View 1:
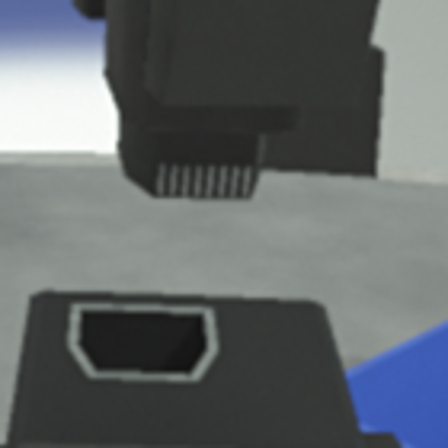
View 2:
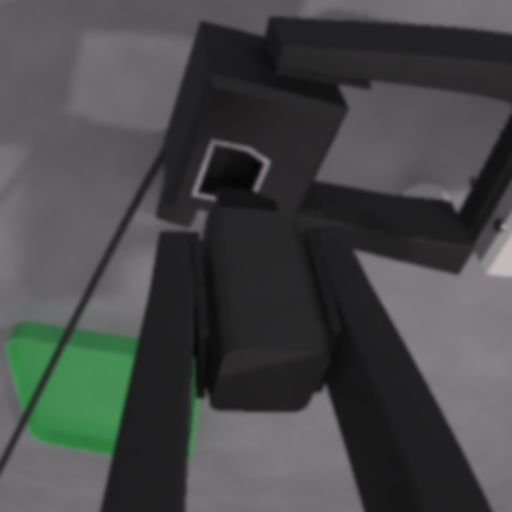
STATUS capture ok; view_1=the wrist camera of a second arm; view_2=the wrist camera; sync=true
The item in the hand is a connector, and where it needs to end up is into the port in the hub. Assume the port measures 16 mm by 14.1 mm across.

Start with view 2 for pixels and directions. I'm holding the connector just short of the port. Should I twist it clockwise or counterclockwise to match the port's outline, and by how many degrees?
Clockwise, 7 degrees.
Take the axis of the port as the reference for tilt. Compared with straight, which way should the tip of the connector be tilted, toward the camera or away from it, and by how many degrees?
Toward the camera, 2°
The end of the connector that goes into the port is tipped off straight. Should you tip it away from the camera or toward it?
toward
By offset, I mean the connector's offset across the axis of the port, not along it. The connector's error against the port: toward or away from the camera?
Toward
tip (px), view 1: (190, 174)
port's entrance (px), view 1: (143, 340)
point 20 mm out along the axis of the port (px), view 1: (149, 191)
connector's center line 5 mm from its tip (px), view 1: (194, 133)
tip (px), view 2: (241, 216)
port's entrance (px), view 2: (232, 174)
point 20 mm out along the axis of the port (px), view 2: (240, 227)
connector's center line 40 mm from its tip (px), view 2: (265, 360)
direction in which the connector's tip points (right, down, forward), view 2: [-0.03, -0.66, 0.75]
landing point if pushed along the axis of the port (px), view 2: (232, 159)
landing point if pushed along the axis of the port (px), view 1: (179, 335)
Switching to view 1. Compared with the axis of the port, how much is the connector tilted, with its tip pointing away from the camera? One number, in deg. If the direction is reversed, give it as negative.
0
